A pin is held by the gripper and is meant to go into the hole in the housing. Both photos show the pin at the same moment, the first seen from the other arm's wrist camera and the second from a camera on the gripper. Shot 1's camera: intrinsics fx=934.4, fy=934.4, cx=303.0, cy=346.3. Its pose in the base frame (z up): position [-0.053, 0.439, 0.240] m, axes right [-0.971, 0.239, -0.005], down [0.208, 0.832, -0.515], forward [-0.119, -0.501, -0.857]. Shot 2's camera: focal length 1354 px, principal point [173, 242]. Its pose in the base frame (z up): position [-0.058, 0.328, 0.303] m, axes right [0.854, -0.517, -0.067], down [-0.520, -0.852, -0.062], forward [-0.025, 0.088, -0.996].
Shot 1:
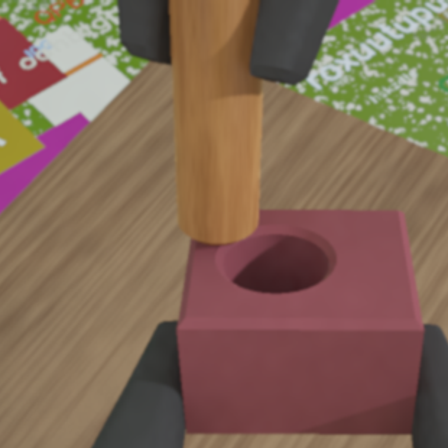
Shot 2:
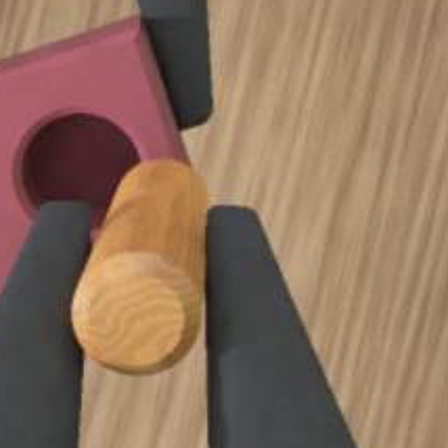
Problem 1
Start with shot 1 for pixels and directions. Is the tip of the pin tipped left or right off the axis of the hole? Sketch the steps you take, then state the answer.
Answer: Tip at [217, 228]
30 mm back along its center line: [217, 41]
If it were straight, that would be at [207, 38]
The difference has a component of 10.2 px right
At about 7.55 px/mm, that's 10.2 / 7.55 = 1.4 mm
Its back end leans asin(1.4 / 30) = 3° that way, so its tip points left
Final answer: left
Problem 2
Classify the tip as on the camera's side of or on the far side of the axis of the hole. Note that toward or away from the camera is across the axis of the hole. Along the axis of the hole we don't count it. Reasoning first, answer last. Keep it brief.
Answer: Shot 1: tip at [217, 228], hole at [276, 257]
Shot 2: tip at [163, 202], hole at [81, 174]
Let g be the gap along the axis, d the offset away from shot 1's camera, and s the offset to the right in shot 1
s ≈ -8.7 mm
In shot 1 it looks 4.5 mm out along the axis: 0.82 g + 0.57 d + 0.02 s = 4.5
In shot 2 it looks 1.0 mm out along the axis: 0.21 g + 0.79 d + 0.57 s = 1.0
Solving: g = 0.6 mm, d = 7.4 mm
Final answer: far side
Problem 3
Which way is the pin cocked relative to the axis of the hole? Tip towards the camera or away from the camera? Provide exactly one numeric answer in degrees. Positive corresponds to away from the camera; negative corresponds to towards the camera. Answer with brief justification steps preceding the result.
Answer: Tip at [217, 228]
30 mm back along its center line: [217, 41]
If it were straight, that would be at [207, 38]
The difference has a component of 3.5 px towards the camera
At about 2.95 px/mm, that's 3.5 / 2.95 = 1.2 mm
Its back end leans asin(1.2 / 30) = 2° that way, so its tip points away from the camera
Final answer: +2
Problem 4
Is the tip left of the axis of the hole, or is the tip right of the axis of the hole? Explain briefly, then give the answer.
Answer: Tip at [217, 228], hole at [276, 257]
Gap along the axis ≈ 0.6 mm
Pushed straight in, it lands at [218, 231]
Its miss has a component of 57.3 px left
Scale that way ≈ 6.6 px/mm
Offset = 57.3 / 6.6 = 8.7 mm
Final answer: left
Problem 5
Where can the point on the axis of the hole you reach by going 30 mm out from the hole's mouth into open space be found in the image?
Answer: [275, 64]
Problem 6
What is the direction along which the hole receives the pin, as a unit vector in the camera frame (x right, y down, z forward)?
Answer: [-0.01, 0.77, 0.64]
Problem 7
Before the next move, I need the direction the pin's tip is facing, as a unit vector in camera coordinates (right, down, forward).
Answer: [-0.06, 0.74, 0.67]
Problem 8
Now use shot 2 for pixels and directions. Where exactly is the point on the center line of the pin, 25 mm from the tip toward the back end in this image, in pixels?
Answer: [152, 248]
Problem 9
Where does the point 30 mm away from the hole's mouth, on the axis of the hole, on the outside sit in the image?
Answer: [67, 231]
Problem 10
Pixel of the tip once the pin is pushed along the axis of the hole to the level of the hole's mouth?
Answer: [163, 201]
